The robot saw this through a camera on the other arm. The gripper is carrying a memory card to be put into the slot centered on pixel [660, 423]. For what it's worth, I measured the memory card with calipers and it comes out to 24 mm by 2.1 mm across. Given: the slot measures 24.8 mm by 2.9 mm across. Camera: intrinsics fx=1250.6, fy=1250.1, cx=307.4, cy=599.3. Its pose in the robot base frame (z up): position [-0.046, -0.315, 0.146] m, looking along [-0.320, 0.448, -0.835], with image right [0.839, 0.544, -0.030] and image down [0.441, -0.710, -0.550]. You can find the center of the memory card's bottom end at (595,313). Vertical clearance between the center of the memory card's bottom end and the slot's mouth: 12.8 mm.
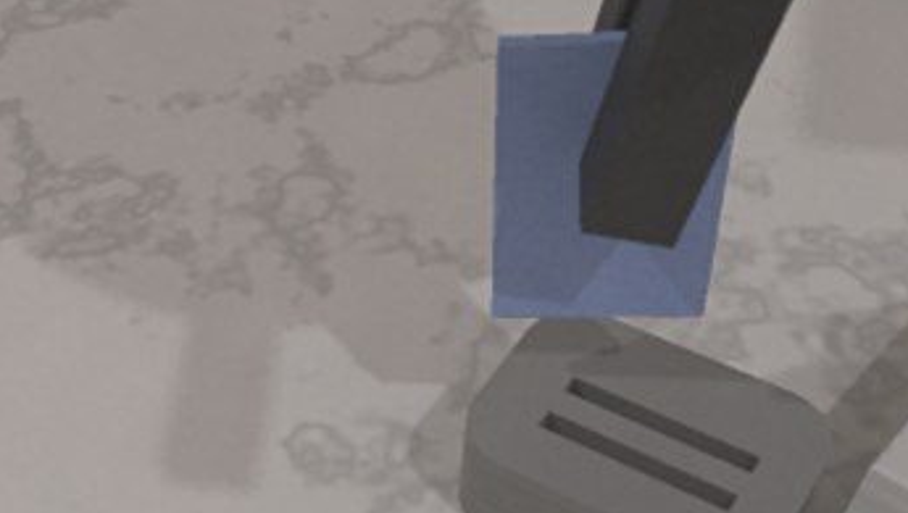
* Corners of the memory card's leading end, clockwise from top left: (491,308), (701,306), (703,317), (491,319)
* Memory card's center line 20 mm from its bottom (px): (610,150)
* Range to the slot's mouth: 16.0 cm
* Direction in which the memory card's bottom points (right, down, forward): [0.09, 0.68, 0.73]
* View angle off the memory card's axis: 55.7 degrees
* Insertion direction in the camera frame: [0.03, 0.55, 0.83]
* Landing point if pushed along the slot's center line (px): (579,389)

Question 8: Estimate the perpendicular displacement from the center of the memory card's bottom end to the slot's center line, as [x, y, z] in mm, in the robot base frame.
[10.9, 0.0, 0.0]

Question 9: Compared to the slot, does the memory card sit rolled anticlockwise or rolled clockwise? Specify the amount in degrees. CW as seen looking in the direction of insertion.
27.7 degrees anticlockwise

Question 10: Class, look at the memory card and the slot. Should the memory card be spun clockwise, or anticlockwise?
clockwise

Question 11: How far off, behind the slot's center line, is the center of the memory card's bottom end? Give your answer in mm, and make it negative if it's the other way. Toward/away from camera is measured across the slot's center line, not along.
2.7

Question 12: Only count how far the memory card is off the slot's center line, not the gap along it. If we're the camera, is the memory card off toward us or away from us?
away from us

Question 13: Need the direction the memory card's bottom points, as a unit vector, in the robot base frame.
[0.14, -0.11, -0.98]

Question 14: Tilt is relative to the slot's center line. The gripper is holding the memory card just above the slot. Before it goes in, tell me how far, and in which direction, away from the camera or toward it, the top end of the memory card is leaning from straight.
8.1 degrees, away from the camera

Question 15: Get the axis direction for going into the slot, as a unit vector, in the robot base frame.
[0.00, 0.00, -1.00]

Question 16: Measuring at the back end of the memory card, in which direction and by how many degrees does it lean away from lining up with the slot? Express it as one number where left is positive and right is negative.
+6.2°

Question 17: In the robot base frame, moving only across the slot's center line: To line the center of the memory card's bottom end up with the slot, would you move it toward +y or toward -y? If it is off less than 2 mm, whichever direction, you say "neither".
neither

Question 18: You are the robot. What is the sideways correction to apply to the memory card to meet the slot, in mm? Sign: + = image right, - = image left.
+10.5 mm

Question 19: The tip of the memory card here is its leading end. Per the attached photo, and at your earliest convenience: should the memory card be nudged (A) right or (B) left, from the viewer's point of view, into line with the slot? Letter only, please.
A
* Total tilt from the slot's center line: 10.2 degrees
